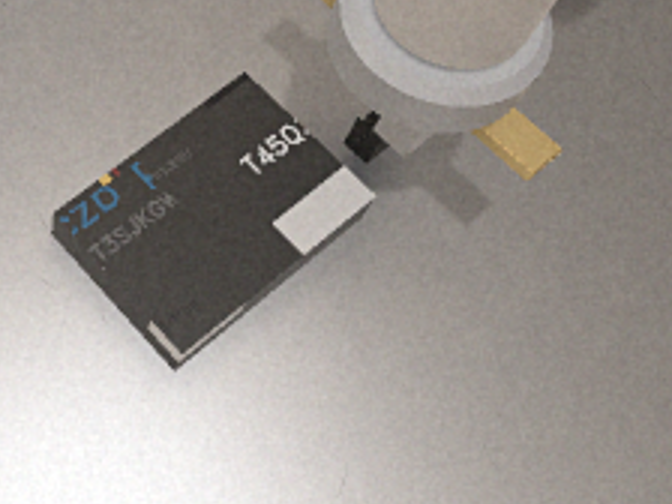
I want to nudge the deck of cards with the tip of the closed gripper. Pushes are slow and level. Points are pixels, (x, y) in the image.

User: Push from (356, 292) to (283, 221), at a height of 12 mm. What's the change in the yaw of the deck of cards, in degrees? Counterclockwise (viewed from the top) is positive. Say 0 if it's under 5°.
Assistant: 7
